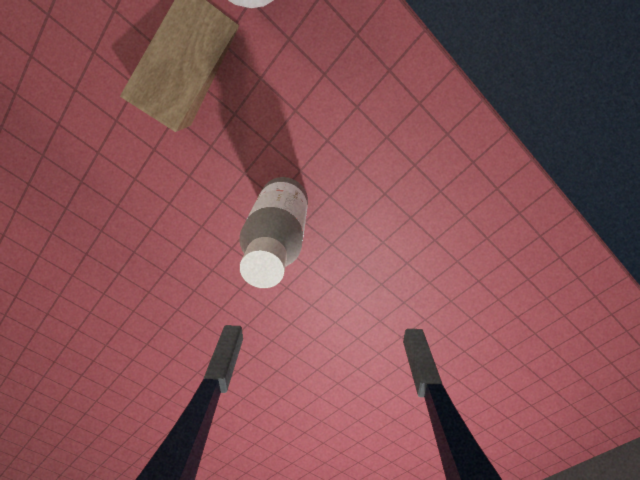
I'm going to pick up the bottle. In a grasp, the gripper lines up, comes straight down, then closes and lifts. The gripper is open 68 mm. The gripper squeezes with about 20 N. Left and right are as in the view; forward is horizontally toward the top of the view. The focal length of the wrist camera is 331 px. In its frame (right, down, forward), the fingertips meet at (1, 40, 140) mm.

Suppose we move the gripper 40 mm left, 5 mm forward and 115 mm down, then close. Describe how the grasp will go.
A finger catches its edge, and pushes it aside.

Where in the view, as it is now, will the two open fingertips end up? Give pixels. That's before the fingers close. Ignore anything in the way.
(223, 213) and (316, 215)

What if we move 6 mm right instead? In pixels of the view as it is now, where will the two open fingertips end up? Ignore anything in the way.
(255, 332) and (417, 335)

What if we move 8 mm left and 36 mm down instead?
(242, 283) and (373, 285)

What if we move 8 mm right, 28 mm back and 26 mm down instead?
(275, 338) and (403, 340)

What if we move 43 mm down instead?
(260, 275) and (387, 277)

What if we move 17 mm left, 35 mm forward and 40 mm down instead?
(219, 218) and (359, 220)

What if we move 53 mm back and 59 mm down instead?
(271, 329) and (375, 331)

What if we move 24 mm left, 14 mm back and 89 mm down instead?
(238, 254) and (338, 256)
